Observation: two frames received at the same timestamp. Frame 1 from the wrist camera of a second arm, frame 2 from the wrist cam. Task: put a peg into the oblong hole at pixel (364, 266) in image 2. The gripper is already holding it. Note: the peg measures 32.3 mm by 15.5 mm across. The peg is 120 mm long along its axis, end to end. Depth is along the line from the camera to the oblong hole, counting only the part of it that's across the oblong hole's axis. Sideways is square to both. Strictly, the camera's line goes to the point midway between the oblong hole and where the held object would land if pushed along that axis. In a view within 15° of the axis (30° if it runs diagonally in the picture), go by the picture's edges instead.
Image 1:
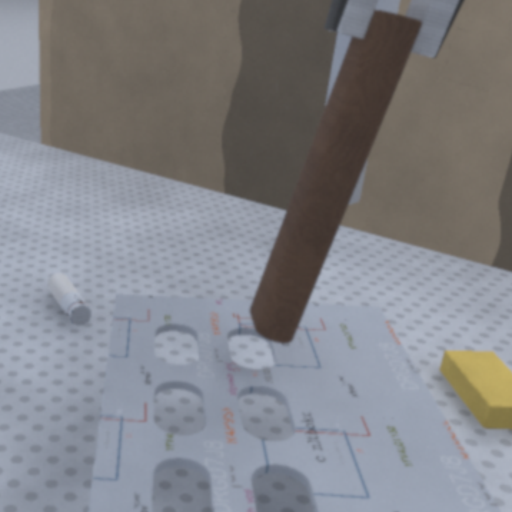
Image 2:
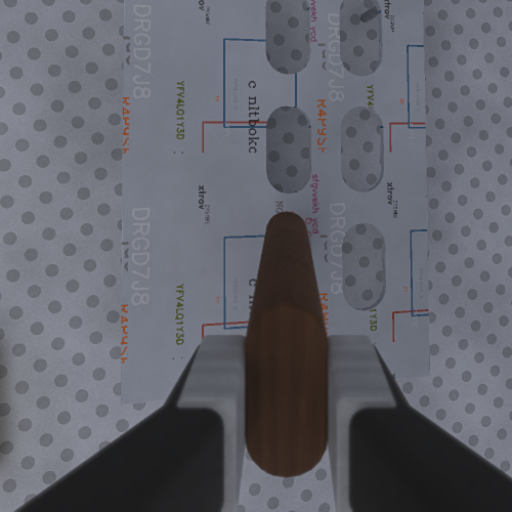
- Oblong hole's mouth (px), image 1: (176, 343)
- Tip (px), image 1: (269, 325)
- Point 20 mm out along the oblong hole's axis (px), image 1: (180, 301)
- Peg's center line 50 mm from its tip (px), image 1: (315, 209)
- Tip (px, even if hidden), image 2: (286, 254)
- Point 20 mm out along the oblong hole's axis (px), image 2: (382, 275)
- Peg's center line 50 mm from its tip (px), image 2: (286, 290)
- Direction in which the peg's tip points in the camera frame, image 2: [0.00, 0.00, 1.00]
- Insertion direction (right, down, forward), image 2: [-0.22, 0.06, 0.97]
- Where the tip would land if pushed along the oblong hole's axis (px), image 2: (277, 248)
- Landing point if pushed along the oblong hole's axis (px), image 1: (265, 358)
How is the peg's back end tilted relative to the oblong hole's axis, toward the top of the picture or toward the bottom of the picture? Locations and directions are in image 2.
Down
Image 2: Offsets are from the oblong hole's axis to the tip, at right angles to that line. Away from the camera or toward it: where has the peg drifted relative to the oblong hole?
Toward it
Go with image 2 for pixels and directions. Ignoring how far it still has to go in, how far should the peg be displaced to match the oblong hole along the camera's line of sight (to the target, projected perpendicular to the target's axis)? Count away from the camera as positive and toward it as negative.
+35.6 mm
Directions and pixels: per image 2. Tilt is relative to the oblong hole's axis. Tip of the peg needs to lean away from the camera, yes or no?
No
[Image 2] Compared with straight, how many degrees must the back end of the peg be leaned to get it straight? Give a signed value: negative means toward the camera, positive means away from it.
+10°
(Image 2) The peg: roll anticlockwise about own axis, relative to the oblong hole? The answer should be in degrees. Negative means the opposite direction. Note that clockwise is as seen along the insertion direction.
0
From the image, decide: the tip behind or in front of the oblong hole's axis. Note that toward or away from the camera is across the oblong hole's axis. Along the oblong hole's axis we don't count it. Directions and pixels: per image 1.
In front
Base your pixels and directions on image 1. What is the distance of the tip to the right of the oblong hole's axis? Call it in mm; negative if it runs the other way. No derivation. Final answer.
+36.9
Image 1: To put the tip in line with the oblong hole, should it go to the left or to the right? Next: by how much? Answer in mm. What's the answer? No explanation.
Left, 36.9 mm
